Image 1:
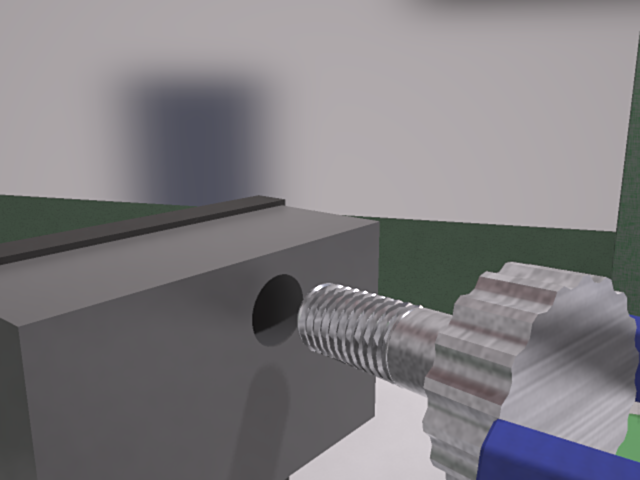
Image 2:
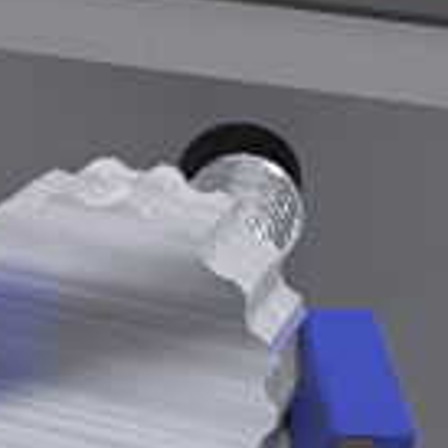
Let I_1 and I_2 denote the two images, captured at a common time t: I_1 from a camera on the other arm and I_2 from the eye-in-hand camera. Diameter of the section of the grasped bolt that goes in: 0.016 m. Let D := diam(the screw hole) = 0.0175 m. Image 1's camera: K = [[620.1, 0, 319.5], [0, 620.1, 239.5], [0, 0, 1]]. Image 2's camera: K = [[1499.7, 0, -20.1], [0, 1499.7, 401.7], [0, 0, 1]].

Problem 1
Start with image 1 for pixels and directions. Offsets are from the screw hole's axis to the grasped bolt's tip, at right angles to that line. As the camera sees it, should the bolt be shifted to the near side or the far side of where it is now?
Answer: the near side
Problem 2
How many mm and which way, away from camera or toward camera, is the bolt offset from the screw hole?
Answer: 1.0 mm away from the camera.
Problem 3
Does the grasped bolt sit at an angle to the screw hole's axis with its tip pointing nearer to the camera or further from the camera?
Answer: further
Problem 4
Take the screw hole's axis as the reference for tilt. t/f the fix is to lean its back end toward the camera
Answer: false
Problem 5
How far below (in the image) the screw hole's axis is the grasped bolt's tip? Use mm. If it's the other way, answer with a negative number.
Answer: -1.7
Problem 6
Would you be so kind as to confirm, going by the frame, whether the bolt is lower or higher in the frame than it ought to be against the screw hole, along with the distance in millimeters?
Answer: Higher, 1.7 mm
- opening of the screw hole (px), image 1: (278, 310)
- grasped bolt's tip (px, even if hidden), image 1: (323, 316)
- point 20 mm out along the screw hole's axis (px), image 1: (346, 331)
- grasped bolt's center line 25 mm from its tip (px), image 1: (404, 344)
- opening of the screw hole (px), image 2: (238, 182)
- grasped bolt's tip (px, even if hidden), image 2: (245, 211)
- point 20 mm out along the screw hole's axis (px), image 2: (226, 241)
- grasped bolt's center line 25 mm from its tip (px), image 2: (189, 270)
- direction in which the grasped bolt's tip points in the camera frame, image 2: [0.41, -0.38, 0.83]
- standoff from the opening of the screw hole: 12.2 mm
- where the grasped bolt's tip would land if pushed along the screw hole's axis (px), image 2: (251, 177)
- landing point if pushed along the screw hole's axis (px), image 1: (283, 304)
